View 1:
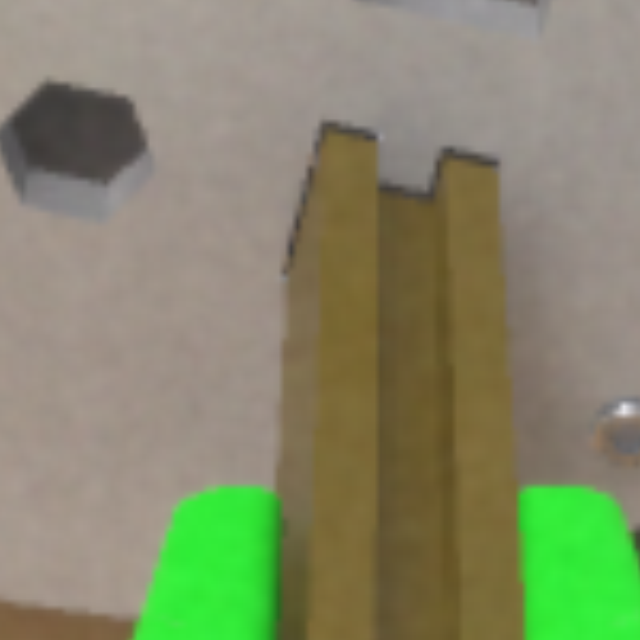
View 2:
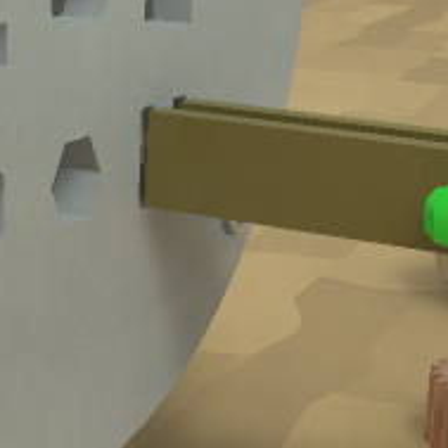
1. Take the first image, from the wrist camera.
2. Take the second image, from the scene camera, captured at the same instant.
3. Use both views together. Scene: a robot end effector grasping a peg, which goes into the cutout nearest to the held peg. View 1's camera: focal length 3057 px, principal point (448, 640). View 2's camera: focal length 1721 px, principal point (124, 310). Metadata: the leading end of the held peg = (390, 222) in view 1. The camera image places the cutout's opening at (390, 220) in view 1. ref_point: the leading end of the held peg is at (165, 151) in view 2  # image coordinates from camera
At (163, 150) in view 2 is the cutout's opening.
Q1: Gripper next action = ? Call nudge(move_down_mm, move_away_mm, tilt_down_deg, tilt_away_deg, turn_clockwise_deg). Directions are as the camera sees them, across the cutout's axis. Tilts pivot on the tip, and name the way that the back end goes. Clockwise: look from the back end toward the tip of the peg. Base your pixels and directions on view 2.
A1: nudge(0.0, 0.0, 0, 0, 0)
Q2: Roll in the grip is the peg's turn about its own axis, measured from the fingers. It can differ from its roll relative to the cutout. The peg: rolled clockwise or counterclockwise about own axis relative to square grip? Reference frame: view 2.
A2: Clockwise
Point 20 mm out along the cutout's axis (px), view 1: (393, 384)
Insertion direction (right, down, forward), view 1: [-0.02, -0.60, 0.80]
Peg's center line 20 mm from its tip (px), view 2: (320, 172)
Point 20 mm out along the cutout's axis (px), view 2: (319, 172)
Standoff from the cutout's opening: 0 mm
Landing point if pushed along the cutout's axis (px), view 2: (163, 150)
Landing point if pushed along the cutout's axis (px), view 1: (390, 220)
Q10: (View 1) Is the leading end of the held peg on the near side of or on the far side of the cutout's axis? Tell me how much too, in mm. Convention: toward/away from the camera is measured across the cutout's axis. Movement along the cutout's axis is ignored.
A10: 0 mm
